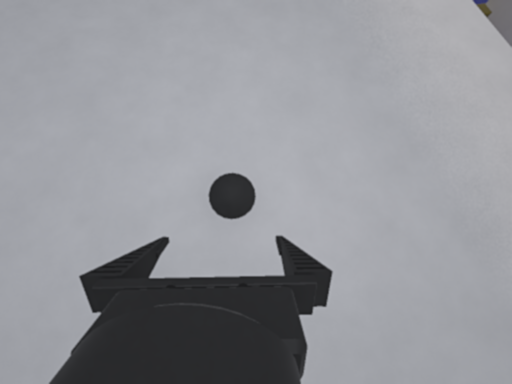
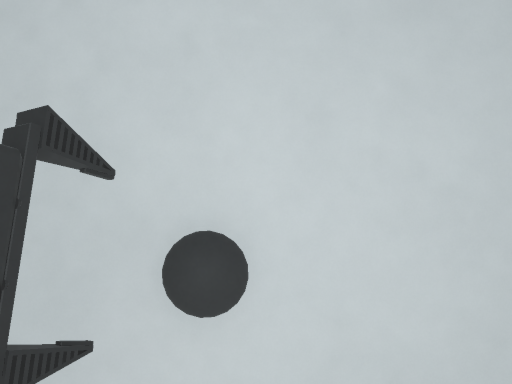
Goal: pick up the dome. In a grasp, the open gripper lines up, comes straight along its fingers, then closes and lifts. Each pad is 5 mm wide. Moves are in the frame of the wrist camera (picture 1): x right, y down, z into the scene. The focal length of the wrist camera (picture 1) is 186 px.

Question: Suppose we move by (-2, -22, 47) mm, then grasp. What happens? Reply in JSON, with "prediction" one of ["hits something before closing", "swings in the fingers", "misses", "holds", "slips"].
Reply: {"prediction": "slips"}

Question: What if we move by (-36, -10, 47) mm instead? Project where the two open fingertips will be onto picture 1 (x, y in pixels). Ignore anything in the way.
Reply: (155, 218) and (235, 217)

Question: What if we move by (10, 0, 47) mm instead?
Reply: (201, 227) and (280, 226)

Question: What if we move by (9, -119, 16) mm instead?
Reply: (188, 94) and (283, 96)

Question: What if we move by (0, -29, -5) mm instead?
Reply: (166, 201) and (276, 201)
